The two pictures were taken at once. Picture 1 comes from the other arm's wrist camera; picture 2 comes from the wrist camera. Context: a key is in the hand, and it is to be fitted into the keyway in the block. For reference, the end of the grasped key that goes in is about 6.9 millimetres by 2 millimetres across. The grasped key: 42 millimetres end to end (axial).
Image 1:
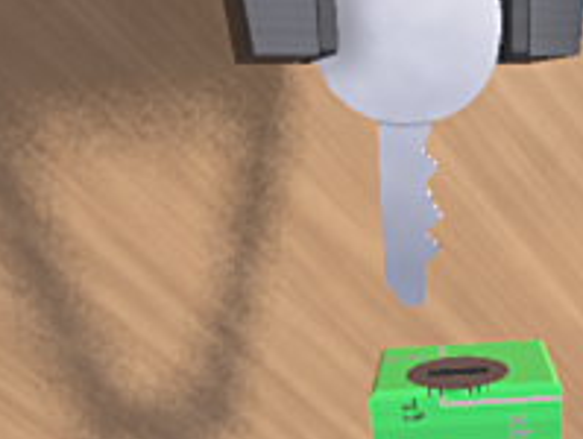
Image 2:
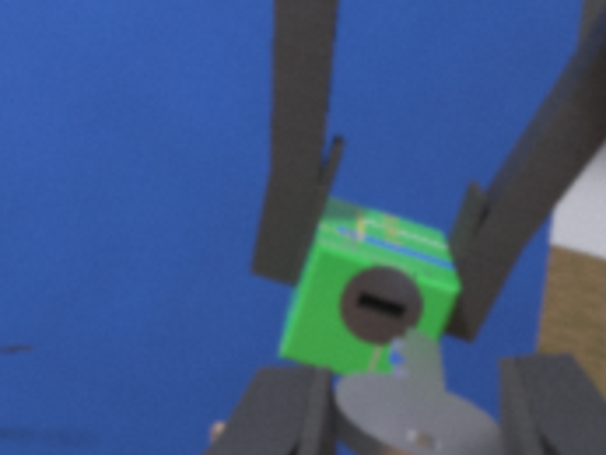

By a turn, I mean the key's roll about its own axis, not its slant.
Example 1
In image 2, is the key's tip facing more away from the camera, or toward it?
Away

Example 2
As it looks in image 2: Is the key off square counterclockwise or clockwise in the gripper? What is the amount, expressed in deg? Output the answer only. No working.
Clockwise, 21.3 degrees

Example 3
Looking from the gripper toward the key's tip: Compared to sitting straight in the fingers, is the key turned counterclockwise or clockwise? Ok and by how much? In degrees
Clockwise, 21.3 degrees

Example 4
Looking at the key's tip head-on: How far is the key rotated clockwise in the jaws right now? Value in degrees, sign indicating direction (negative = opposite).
-21.3
